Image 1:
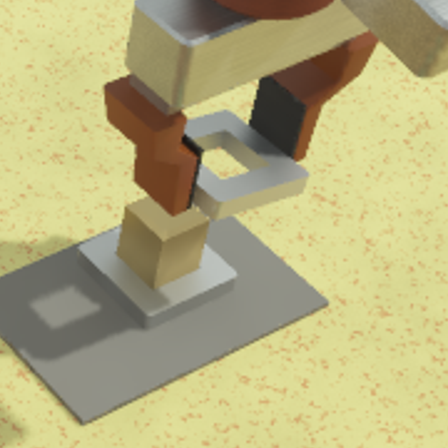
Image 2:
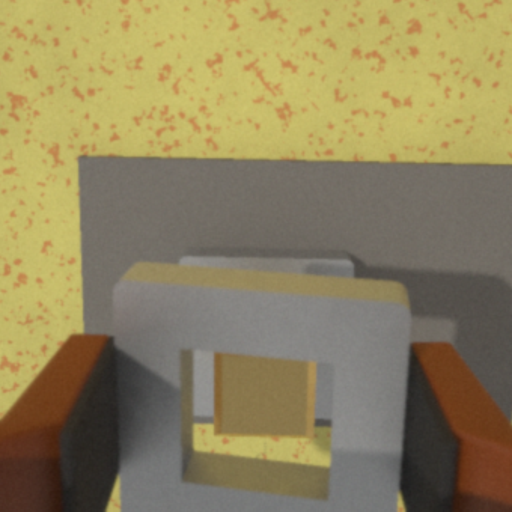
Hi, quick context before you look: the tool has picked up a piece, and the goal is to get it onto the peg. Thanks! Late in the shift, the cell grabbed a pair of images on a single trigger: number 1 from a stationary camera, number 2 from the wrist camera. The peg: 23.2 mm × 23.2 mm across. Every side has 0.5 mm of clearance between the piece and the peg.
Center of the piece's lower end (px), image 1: (218,172)
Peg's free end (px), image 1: (168,208)
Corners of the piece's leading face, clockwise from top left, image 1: (131,151), (222,126), (305,193), (213,221)
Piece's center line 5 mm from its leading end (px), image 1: (221,161)
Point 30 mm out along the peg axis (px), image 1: (181,148)
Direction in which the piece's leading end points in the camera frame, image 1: [-0.15, 0.77, 0.62]
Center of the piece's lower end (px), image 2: (262,396)
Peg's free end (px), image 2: (264,396)
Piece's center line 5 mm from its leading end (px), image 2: (257,413)
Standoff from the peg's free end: 32.8 mm
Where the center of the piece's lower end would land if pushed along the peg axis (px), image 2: (263,314)
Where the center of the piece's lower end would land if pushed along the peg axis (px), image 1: (202,238)
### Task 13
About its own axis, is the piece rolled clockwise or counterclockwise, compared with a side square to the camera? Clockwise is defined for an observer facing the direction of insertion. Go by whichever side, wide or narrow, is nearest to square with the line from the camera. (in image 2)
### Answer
Counterclockwise
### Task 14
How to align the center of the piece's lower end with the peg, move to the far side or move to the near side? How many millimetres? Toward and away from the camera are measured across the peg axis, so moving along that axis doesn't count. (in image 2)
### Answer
Far side, 19.6 mm
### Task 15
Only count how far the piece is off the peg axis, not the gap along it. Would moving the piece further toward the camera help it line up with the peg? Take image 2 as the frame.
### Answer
No
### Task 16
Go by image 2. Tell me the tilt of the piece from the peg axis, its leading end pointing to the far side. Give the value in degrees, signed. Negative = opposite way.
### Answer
-2
